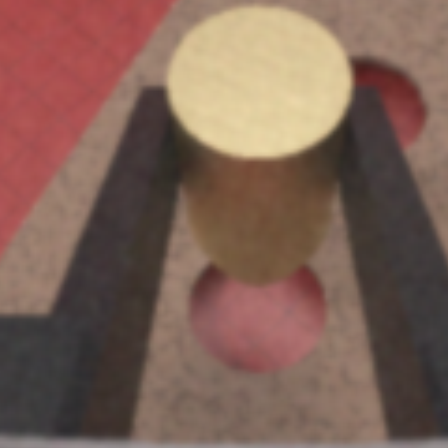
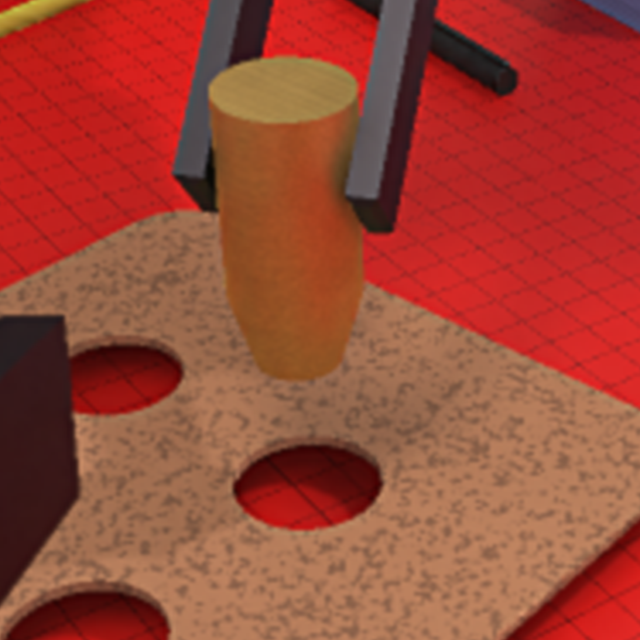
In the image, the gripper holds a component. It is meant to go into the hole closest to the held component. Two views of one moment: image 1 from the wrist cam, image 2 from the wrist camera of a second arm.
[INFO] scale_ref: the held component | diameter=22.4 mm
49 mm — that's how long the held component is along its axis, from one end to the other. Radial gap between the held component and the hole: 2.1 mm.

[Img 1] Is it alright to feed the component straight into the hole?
Yes. It's lined up and straight, so slide it straight in.
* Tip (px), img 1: (259, 245)
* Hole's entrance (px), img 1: (257, 306)
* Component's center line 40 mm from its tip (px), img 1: (259, 117)
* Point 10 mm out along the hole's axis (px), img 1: (257, 286)
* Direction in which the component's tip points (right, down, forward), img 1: [0.00, 0.53, 0.85]
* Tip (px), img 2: (299, 355)
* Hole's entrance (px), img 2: (308, 481)
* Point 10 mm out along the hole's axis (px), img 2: (305, 436)
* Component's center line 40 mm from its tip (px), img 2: (286, 142)
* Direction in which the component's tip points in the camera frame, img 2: [-0.04, 0.81, 0.58]
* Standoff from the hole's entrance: 27.2 mm
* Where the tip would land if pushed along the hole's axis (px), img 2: (306, 482)
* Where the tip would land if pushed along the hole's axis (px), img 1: (258, 305)
